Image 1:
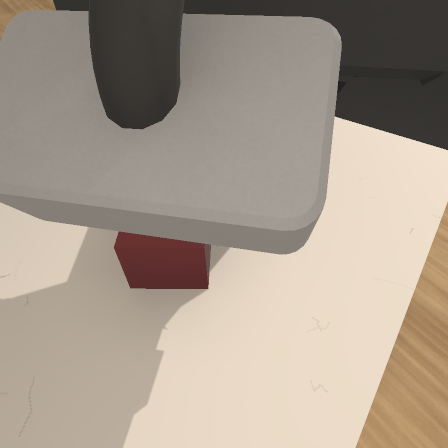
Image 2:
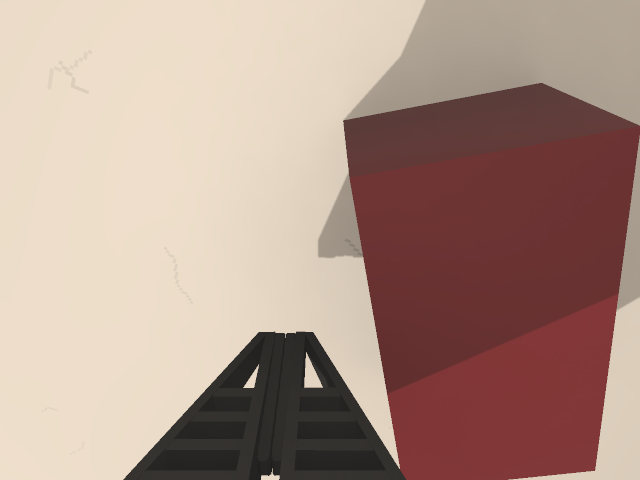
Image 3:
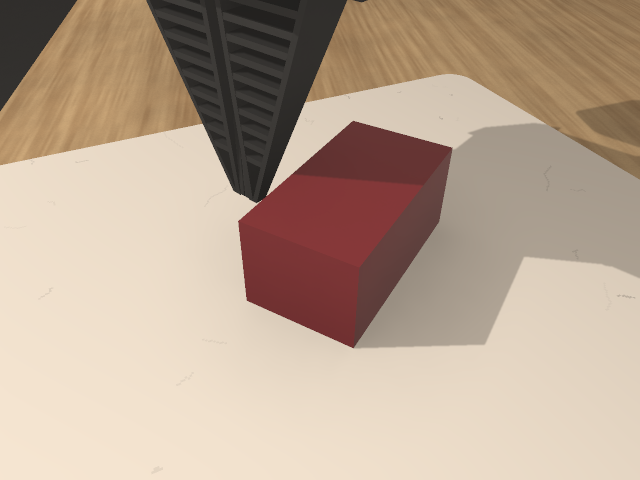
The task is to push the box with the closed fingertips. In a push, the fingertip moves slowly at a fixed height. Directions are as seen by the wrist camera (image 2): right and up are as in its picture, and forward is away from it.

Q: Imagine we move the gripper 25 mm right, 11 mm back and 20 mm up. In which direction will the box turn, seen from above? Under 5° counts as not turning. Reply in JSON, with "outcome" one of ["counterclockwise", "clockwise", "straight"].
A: {"outcome": "clockwise"}

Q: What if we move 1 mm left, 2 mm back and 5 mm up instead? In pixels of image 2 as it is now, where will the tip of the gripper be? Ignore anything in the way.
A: [281, 318]

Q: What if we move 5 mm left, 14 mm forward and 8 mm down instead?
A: [271, 360]
